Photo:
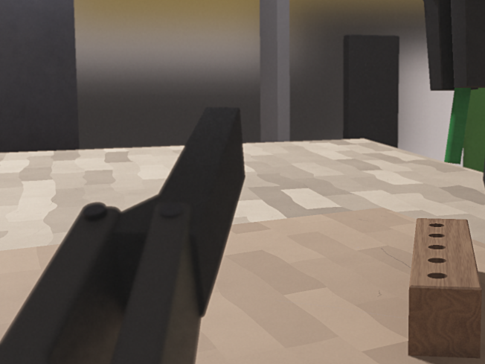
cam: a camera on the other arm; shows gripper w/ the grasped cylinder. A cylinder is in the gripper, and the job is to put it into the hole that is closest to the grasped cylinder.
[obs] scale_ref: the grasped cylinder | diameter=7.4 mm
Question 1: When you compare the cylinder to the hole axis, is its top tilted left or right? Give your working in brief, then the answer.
Tip at [452, 163]
30 mm back along its center line: [461, 96]
If it were straight, that would be at [453, 95]
The difference has a component of 8.1 px right
At about 2.26 px/mm, that's 8.1 / 2.26 = 3.6 mm
Its top leans asin(3.6 / 30) = 7° that way, so its tip points left
=> right
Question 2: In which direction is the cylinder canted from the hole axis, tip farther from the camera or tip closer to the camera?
closer
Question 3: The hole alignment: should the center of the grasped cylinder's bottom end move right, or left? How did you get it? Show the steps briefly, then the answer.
Tip at [452, 163], hole at [437, 260]
Gap along the axis ≈ 44.6 mm
Pushed straight in, it lands at [450, 260]
Its miss has a component of 13.1 px right
Scale that way ≈ 2.22 px/mm
Offset = 13.1 / 2.22 = 5.9 mm
=> left
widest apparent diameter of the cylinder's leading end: 17 px
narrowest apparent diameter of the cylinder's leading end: 1 px
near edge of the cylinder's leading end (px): [452, 162]
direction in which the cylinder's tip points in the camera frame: [-0.15, 0.99, -0.08]
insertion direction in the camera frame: [-0.01, 0.99, 0.11]
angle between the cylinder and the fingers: 12°
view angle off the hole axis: 74°
